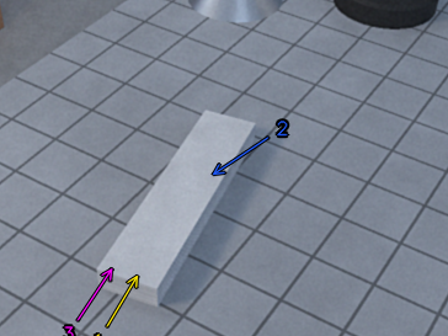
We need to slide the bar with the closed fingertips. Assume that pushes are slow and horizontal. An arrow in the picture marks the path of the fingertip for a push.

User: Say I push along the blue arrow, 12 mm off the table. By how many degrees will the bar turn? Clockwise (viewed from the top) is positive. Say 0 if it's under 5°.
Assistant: -13
